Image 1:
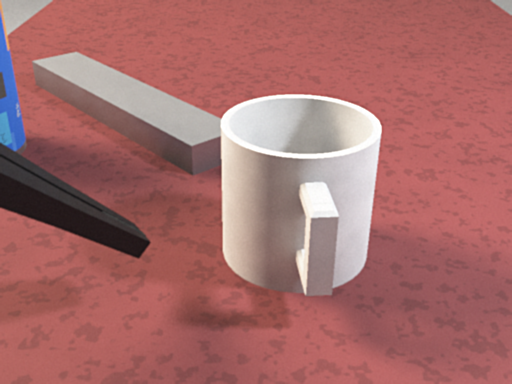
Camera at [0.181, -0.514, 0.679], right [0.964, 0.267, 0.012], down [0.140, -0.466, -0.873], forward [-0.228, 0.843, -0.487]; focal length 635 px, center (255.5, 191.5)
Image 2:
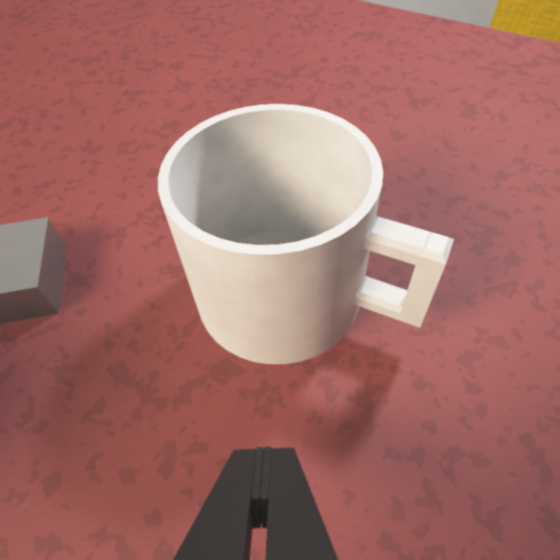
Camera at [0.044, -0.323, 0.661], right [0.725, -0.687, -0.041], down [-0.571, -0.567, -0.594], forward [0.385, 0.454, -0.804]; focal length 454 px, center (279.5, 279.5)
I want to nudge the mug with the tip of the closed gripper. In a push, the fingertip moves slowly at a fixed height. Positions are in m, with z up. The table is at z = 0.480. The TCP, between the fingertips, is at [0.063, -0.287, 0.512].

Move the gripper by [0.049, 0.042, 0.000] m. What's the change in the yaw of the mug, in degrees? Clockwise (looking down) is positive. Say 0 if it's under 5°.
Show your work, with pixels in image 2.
The push goes from [264, 459] to [285, 293].
In image 2, it goes mostly up.
The center of mass is at [287, 252].
The push's line passes through the center of mass.
Pushing up, through the center of mass, slides it with almost no turn.
Answer: 0
